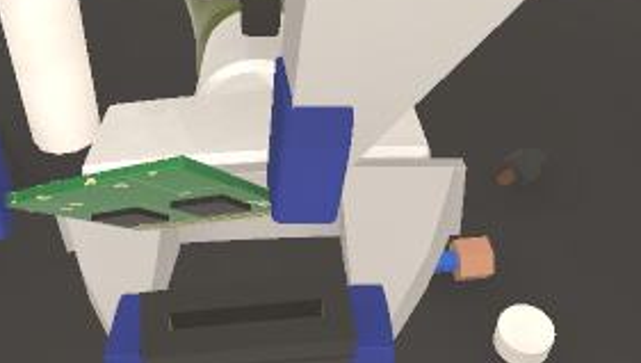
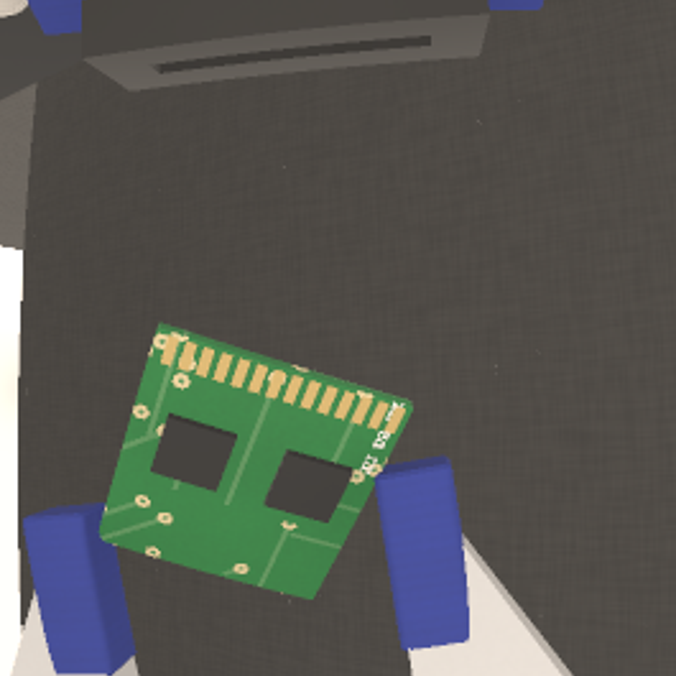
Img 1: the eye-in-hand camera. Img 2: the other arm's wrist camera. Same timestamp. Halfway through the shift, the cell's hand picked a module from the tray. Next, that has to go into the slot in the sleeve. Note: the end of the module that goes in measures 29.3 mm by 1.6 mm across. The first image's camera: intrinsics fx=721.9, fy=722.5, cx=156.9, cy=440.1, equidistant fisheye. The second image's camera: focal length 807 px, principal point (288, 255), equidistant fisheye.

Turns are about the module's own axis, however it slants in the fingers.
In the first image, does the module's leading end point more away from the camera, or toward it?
Away
